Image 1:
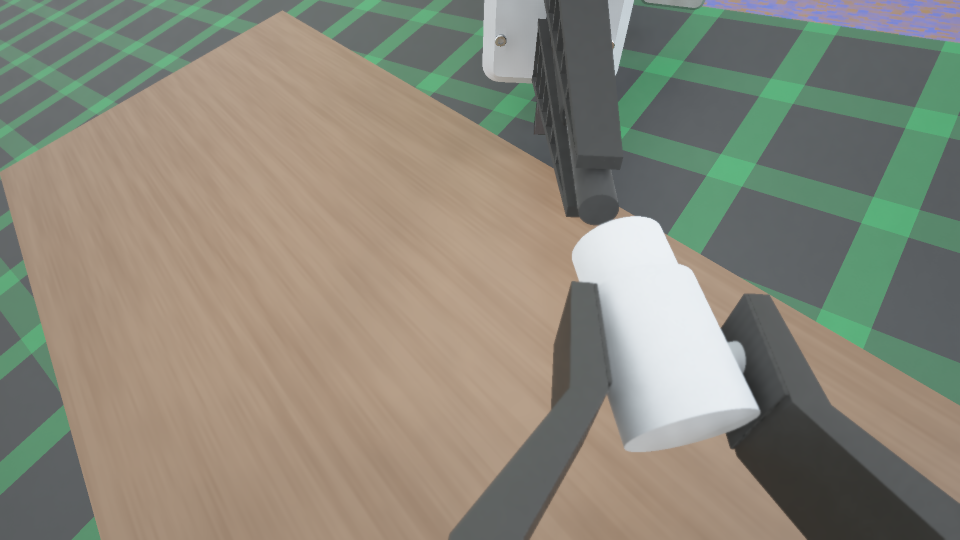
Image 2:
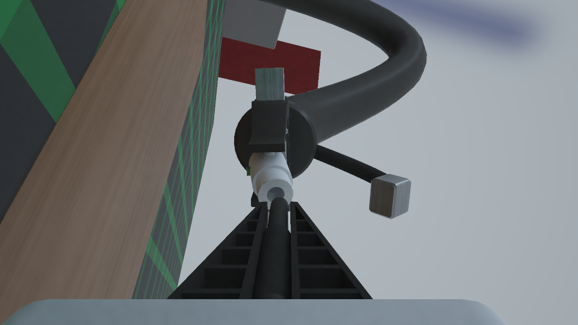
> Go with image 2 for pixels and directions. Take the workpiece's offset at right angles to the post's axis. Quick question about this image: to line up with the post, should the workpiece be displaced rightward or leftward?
It should be displaced rightward.
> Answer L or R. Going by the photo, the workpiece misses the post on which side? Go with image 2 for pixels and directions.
L
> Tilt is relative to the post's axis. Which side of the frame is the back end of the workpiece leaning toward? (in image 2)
Left
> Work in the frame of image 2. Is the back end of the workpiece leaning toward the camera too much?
Yes
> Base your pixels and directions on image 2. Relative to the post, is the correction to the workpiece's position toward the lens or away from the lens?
Away from the lens
